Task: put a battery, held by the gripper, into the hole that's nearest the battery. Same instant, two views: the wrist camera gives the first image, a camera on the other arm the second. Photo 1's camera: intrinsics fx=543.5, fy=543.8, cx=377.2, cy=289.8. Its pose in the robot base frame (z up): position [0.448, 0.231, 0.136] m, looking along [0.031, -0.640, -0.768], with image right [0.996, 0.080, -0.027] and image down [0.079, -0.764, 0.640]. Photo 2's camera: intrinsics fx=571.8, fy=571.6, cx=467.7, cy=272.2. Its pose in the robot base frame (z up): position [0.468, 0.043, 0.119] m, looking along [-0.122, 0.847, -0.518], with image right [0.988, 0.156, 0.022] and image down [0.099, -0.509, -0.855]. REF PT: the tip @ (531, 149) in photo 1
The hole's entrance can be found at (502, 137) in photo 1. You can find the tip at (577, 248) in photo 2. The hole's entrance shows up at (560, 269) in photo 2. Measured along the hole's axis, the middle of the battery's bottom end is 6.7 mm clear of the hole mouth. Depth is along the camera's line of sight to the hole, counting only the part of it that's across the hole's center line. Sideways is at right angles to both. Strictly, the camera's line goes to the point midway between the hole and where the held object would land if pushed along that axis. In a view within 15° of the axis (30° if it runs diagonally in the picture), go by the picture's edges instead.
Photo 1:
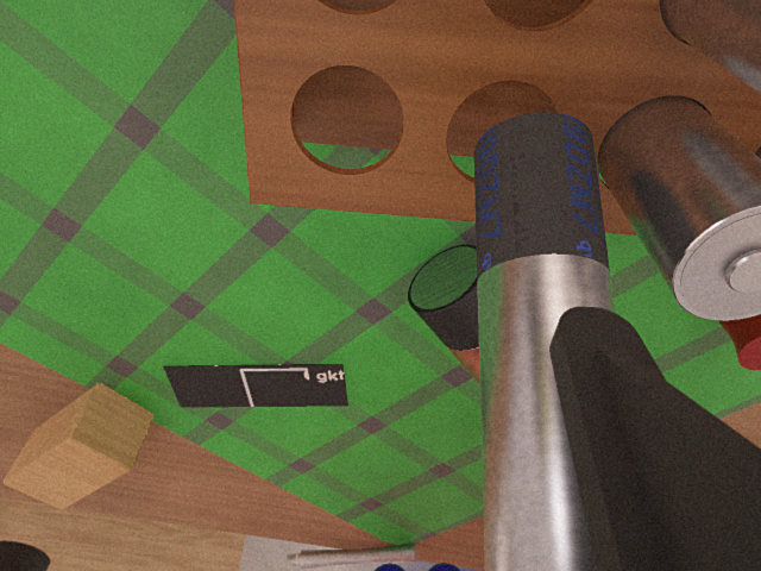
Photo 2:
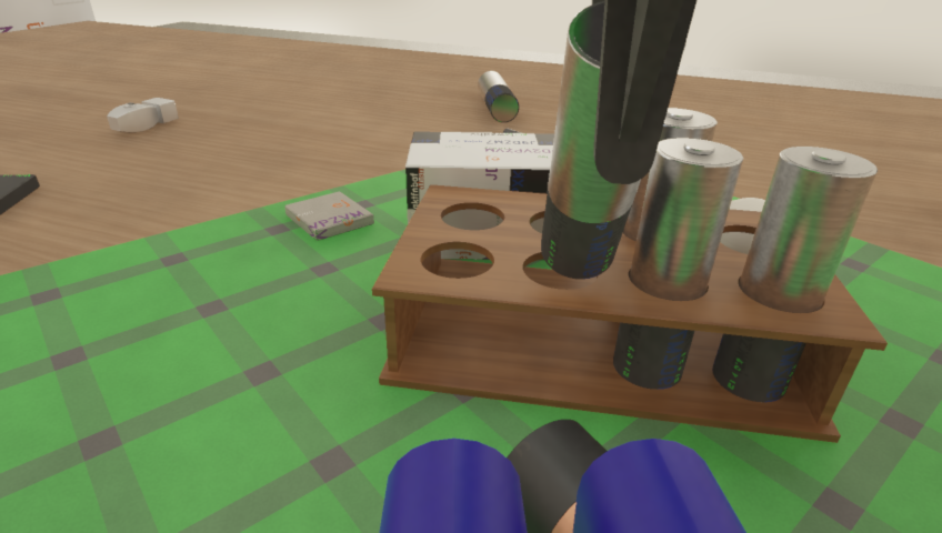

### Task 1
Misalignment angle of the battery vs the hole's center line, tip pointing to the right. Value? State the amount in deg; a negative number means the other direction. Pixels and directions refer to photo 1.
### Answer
14

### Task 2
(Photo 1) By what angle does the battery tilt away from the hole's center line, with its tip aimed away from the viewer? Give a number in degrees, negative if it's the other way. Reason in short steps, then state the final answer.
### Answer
If it were straight, the battery would be seen about 29° from end-on
It's seen about 54° from end-on
Its back end leans 54 - 29 = 25° away from the viewer, so its tip points toward the viewer
So: -25
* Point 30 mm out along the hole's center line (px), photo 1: (532, 221)
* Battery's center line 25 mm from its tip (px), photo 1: (541, 273)
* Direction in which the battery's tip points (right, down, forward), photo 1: [0.04, -0.93, 0.38]
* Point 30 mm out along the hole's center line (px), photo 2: (572, 170)
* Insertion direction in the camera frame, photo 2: [-0.02, 0.86, 0.52]
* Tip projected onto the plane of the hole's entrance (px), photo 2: (574, 268)
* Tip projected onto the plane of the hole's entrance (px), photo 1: (525, 133)

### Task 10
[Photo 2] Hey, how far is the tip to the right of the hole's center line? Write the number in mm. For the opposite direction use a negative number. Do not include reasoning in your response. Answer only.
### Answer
4.1

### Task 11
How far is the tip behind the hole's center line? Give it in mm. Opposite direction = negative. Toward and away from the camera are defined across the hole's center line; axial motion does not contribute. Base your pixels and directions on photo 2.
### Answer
1.3

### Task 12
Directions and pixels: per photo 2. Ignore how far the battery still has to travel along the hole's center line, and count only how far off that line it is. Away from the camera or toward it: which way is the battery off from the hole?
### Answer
away
